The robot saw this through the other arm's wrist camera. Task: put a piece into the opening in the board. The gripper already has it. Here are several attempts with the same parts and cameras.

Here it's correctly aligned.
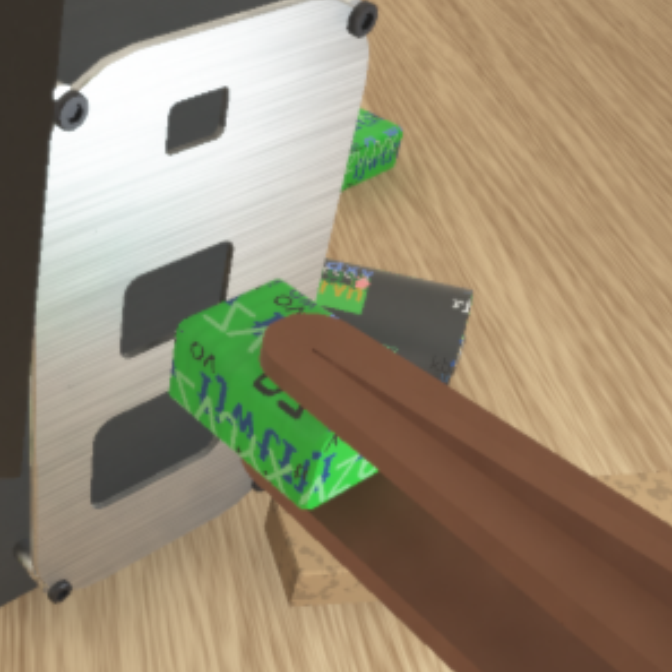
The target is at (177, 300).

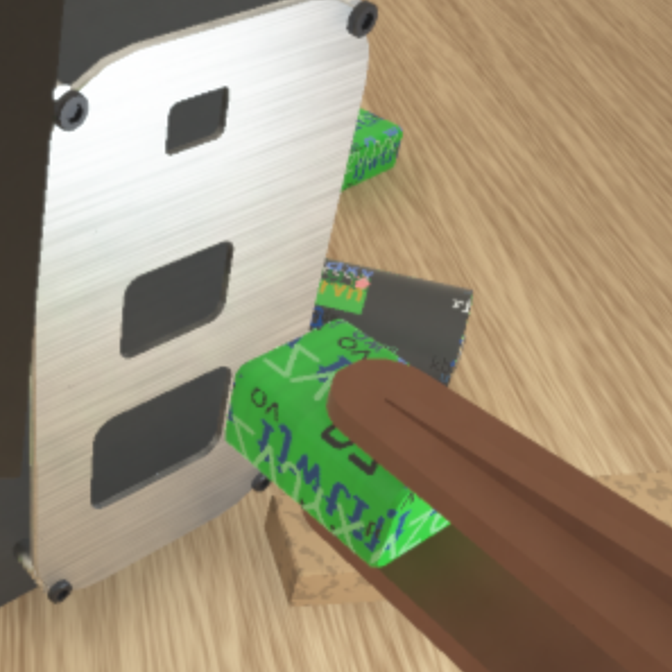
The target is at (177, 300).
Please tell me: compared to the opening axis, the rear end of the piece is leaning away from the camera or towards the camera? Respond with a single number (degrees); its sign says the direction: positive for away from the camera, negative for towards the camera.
0
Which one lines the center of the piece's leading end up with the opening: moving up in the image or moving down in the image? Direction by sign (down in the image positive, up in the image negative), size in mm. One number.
0.3
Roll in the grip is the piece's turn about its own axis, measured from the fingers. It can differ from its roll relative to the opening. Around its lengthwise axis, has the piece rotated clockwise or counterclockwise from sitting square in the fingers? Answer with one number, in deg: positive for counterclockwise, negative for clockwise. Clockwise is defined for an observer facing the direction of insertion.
0
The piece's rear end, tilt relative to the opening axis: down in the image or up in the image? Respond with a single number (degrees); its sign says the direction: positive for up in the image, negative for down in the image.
0
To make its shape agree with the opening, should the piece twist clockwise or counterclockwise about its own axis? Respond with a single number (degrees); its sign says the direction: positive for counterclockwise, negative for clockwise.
0
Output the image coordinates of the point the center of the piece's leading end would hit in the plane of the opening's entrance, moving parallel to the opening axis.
(178, 298)

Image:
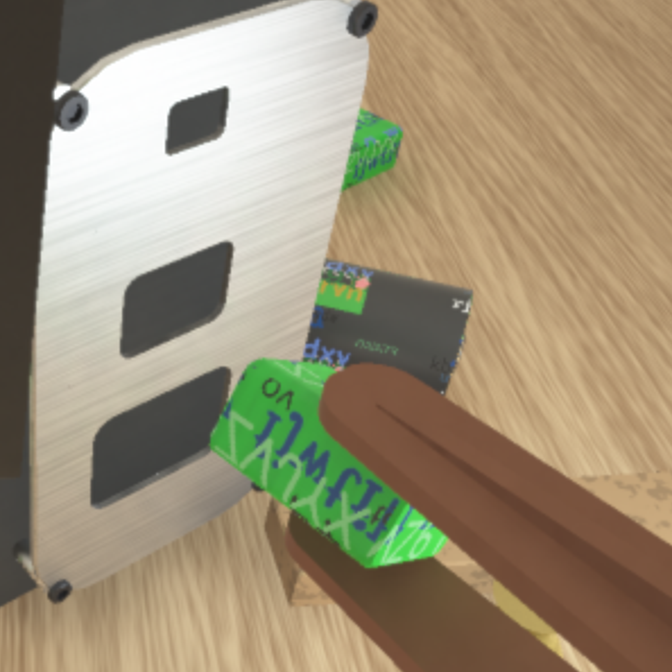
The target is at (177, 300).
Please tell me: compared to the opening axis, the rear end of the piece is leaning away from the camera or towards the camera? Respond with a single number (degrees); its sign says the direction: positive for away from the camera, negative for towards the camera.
0
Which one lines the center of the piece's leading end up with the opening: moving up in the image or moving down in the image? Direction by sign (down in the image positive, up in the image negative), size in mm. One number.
-4.2
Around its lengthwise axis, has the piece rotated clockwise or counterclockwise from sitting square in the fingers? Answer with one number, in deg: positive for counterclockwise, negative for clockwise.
-29
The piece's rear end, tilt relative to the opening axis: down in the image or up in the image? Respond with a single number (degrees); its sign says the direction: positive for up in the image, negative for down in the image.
4
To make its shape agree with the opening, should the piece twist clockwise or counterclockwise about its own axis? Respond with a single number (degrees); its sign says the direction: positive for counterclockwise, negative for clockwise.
29
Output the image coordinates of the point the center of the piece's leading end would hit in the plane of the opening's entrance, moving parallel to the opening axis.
(166, 324)

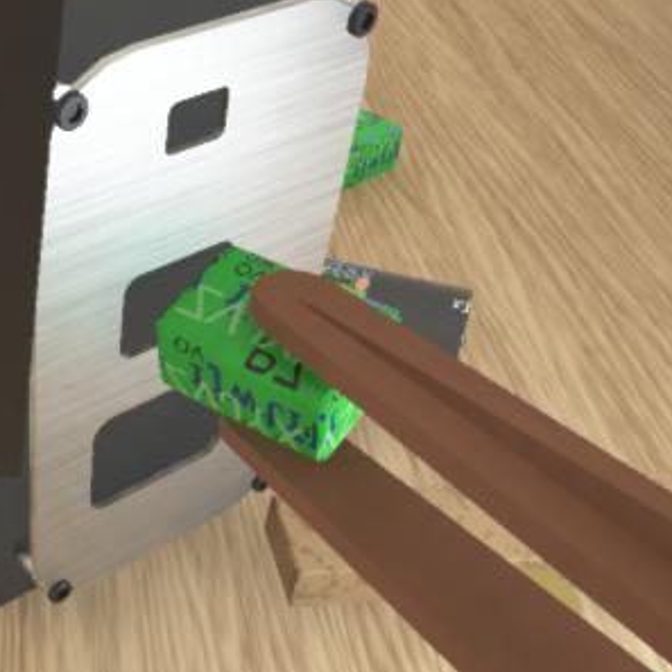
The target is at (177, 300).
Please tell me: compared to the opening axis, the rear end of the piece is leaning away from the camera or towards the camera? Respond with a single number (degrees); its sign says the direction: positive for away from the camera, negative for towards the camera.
8
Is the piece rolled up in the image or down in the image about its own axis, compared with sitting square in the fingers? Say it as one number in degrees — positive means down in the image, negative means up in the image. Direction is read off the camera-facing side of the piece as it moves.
18
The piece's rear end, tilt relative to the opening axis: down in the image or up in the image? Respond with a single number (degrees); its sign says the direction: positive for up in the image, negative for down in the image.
12
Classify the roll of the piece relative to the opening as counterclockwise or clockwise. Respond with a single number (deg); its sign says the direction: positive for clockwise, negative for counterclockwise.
-13
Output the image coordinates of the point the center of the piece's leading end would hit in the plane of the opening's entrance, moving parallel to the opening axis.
(185, 305)

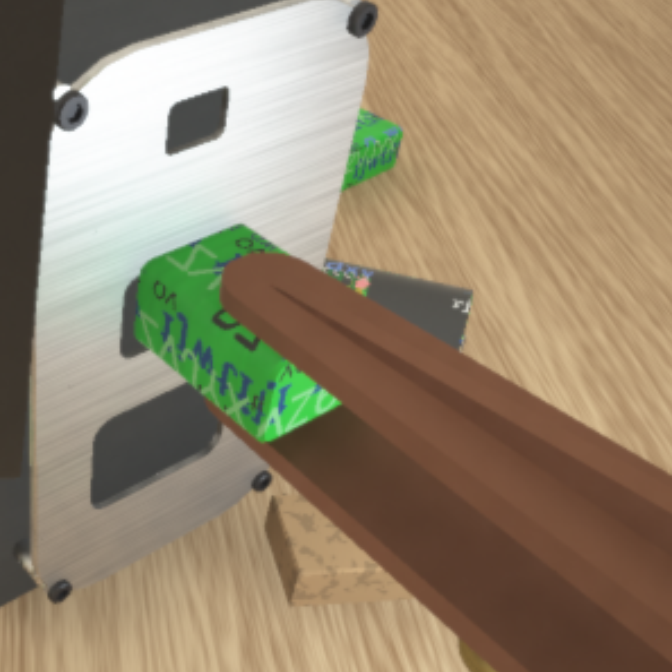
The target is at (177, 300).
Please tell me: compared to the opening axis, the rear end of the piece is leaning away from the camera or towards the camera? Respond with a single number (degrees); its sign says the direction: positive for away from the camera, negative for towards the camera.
0
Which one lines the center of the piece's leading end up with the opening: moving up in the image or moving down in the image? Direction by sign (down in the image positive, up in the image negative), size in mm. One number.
3.8
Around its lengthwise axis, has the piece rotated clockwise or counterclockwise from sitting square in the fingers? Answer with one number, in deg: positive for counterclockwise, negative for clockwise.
0
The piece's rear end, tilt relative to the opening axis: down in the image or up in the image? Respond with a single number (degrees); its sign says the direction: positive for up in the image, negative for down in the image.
0
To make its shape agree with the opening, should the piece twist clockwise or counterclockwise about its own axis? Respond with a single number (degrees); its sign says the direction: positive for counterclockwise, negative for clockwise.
0
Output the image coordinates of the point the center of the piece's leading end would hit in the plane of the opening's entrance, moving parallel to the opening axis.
(185, 278)

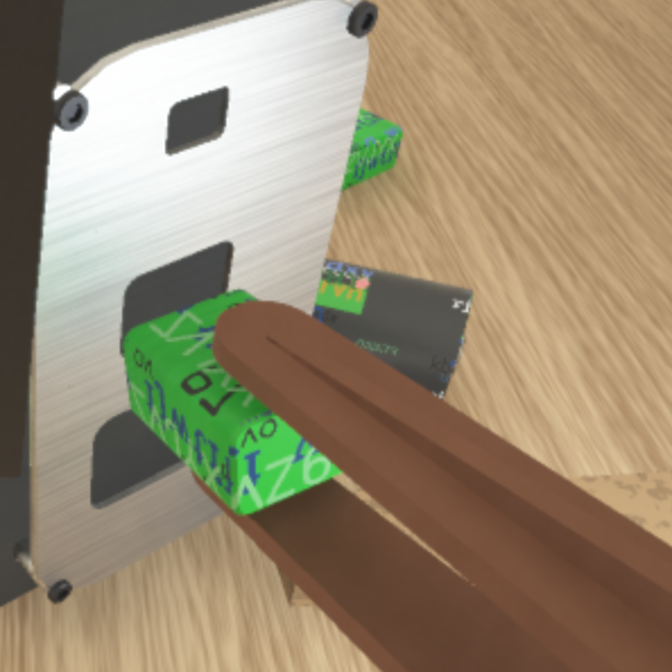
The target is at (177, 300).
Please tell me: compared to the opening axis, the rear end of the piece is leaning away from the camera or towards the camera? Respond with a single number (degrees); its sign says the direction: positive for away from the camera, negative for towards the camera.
-14
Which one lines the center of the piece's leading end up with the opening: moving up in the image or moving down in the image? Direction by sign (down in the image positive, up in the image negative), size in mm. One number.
-5.3
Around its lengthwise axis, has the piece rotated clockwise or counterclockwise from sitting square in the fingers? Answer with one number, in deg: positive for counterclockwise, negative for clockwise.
7
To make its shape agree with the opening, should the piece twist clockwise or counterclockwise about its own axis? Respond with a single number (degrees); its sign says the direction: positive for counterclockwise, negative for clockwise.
-4
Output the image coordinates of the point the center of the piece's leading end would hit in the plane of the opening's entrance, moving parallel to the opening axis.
(144, 315)

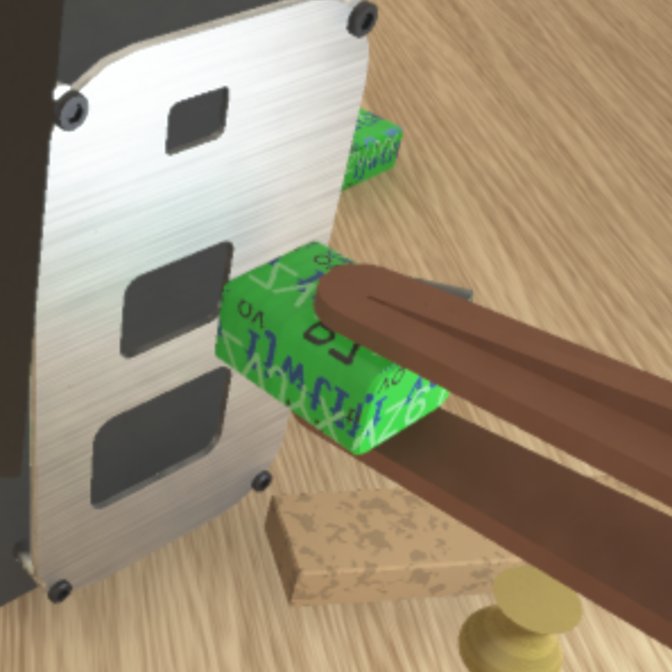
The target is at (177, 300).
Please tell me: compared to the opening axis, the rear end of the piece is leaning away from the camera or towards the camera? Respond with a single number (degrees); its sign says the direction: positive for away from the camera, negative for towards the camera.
1
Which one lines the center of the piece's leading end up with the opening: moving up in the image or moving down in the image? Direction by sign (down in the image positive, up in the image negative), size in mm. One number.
9.0
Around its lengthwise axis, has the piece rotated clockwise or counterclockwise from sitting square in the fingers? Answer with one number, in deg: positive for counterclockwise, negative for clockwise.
0
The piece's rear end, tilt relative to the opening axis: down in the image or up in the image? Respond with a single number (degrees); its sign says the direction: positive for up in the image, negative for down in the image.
3
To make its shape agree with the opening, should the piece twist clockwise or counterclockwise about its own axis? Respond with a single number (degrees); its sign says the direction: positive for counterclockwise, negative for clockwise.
0
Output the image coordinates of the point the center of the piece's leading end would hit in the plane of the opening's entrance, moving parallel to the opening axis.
(232, 274)

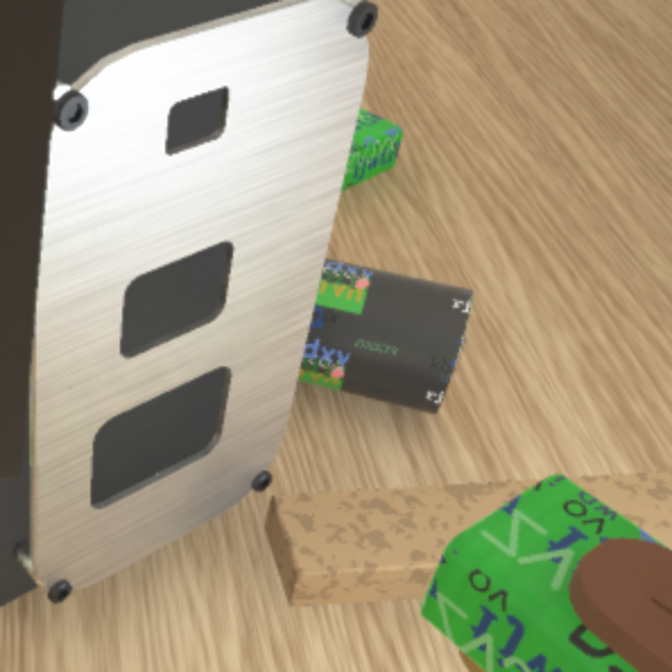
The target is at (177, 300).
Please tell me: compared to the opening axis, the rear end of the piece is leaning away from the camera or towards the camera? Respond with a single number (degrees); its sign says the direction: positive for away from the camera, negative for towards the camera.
0
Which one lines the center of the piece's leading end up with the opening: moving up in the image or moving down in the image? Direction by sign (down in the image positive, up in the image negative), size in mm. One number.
-0.3
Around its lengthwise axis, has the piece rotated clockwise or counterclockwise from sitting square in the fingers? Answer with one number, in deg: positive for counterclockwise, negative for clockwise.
0
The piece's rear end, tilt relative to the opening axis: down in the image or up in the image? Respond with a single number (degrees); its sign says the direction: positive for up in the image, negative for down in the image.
0
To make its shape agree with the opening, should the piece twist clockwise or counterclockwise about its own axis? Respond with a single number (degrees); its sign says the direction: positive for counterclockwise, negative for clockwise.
0
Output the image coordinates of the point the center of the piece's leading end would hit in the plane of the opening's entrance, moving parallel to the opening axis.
(175, 301)
